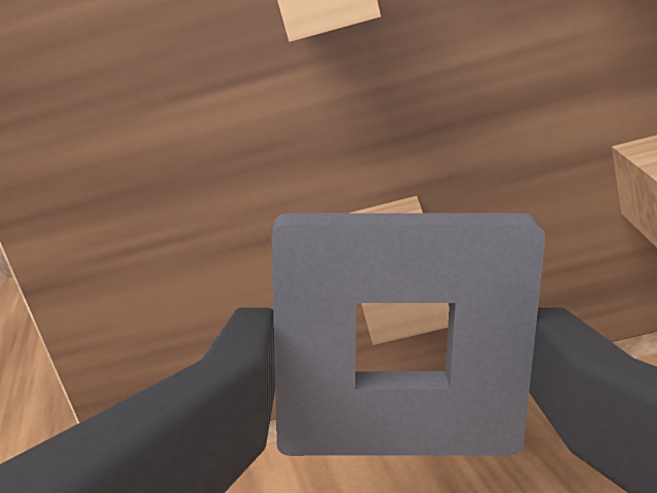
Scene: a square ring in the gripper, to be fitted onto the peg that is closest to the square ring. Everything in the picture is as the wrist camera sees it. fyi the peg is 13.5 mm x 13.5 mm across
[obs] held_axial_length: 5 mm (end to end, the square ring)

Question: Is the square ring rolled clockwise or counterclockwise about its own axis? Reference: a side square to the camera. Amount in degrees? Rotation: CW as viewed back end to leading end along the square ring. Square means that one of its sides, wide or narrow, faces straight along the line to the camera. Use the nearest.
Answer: Clockwise, 12°
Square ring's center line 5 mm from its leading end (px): [404, 346]
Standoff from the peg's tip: 10.4 mm
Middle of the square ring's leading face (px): [400, 330]
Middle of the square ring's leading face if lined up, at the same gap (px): [410, 328]
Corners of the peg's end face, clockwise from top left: [352, 272], [435, 251], [453, 326], [372, 345]
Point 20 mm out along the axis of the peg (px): [416, 360]
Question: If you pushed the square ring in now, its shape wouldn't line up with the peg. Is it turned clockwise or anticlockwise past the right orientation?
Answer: It's turned clockwise past it.
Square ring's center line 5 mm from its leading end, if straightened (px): [404, 346]
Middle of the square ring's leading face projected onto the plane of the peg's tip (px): [395, 301]
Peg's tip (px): [403, 299]
